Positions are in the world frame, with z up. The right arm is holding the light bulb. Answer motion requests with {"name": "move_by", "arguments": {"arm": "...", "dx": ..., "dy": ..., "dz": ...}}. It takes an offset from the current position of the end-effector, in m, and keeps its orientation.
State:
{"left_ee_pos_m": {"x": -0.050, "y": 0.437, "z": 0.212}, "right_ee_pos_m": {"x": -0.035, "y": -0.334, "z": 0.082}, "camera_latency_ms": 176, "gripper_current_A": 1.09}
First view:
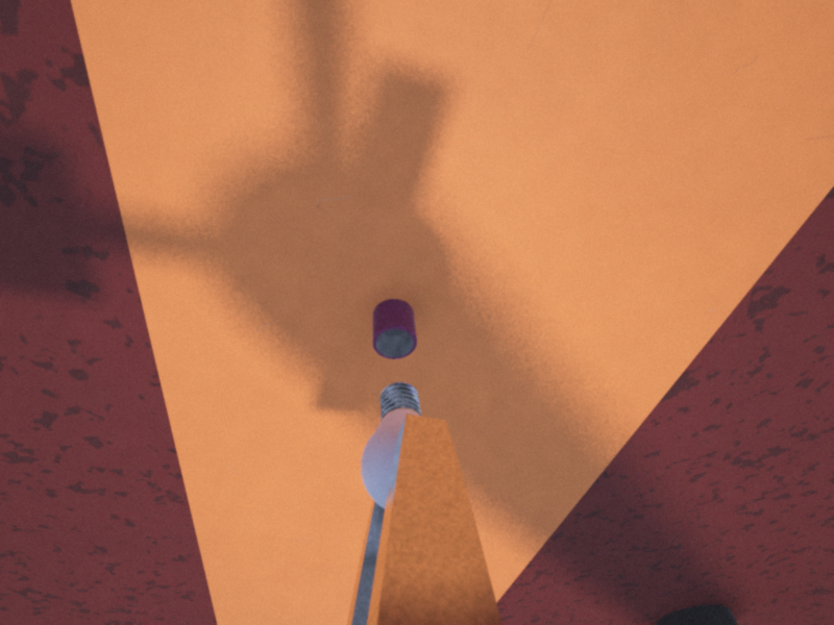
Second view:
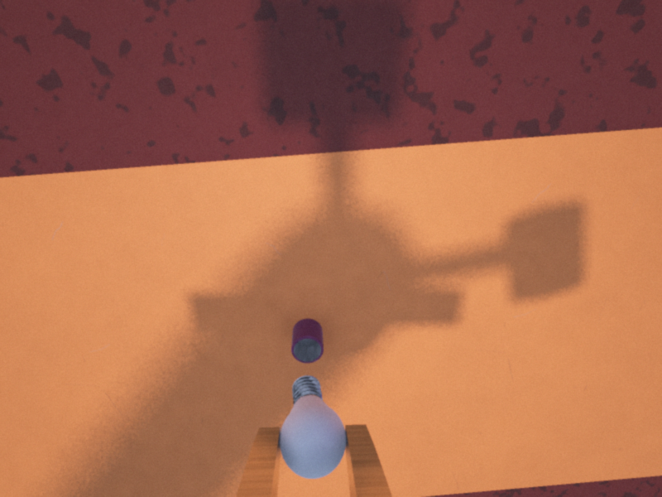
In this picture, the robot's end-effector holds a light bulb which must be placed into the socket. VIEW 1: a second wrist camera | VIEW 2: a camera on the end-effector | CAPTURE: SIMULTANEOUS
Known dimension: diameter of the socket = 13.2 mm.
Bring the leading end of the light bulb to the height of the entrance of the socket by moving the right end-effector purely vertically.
{"name": "move_by", "arguments": {"arm": "right", "dx": 0.000, "dy": 0.000, "dz": -0.023}}
